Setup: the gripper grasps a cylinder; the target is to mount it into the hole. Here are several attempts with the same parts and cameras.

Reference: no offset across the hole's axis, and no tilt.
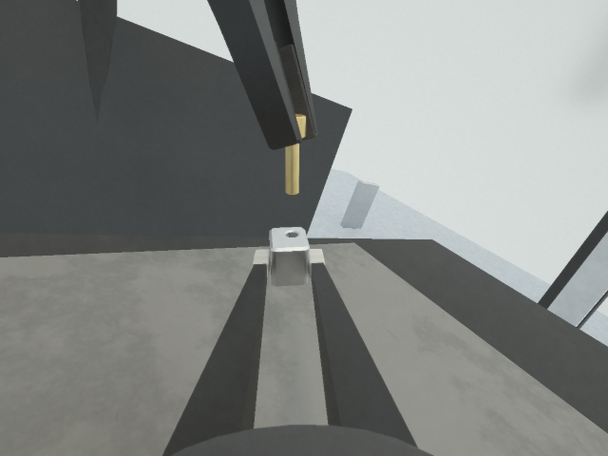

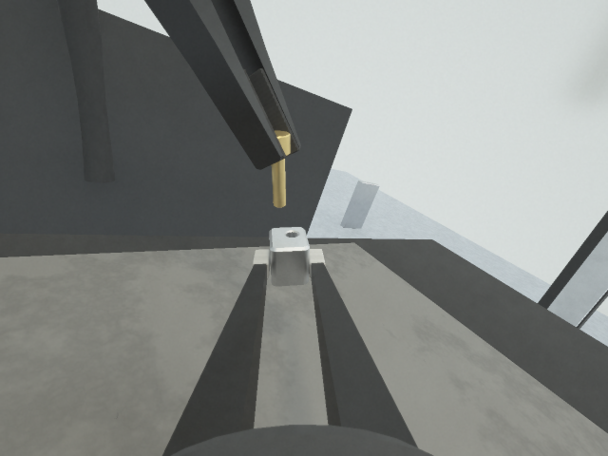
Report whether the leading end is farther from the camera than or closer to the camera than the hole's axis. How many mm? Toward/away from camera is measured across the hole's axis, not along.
farther, 3.0 mm
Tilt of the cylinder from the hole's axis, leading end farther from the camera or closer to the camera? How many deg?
farther, 3°
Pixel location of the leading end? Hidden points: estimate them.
(279,205)
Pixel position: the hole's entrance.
(292,233)

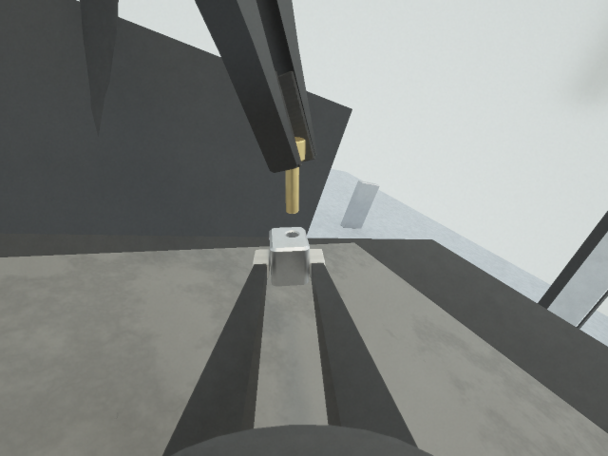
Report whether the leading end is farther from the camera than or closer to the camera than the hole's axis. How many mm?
0.0 mm
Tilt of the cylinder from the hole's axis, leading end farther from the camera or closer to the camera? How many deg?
0°
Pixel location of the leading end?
(292,211)
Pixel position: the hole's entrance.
(292,233)

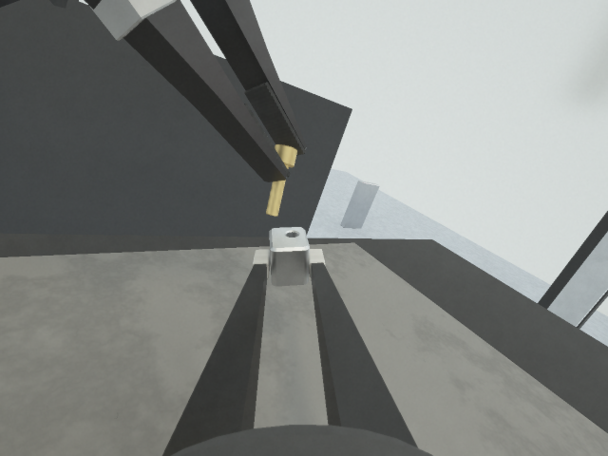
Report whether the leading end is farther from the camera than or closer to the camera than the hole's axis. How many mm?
farther, 4.9 mm
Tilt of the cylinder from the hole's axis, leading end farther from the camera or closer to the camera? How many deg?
closer, 23°
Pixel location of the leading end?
(271,215)
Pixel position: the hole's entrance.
(292,233)

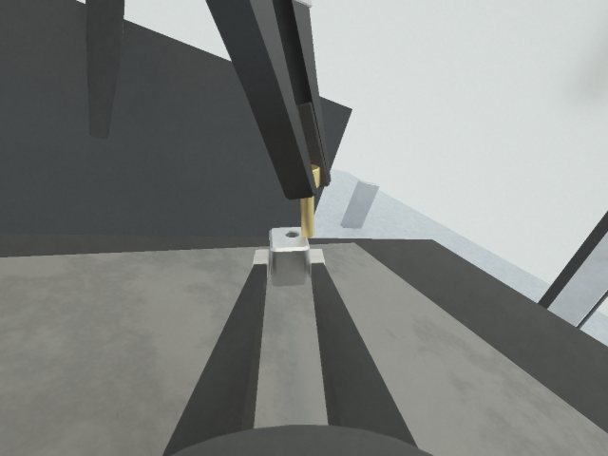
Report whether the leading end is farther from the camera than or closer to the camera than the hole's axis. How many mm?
closer, 2.5 mm
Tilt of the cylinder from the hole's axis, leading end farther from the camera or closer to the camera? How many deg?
0°
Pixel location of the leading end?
(307,235)
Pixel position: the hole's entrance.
(292,233)

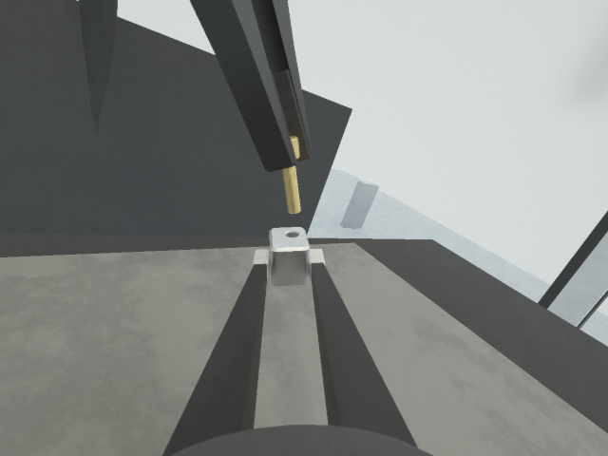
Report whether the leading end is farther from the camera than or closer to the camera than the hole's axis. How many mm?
closer, 1.3 mm
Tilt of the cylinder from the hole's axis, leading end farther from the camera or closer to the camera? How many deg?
closer, 2°
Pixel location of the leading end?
(294,211)
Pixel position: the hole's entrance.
(292,233)

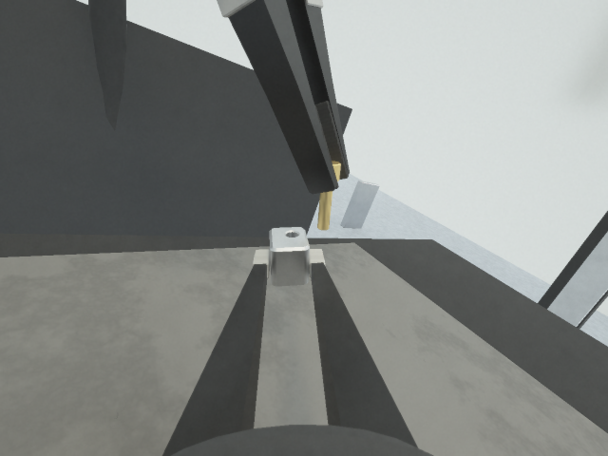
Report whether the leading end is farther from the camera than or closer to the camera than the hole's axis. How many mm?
farther, 6.6 mm
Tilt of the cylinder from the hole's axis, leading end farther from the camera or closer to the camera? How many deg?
closer, 5°
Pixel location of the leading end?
(323,228)
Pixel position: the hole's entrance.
(292,233)

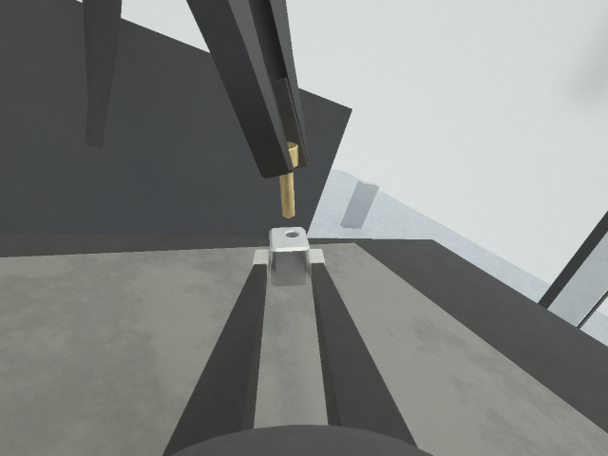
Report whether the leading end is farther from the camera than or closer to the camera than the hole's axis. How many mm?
farther, 0.3 mm
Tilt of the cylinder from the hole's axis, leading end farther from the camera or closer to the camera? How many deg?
farther, 5°
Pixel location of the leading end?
(288,215)
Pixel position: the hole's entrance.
(292,233)
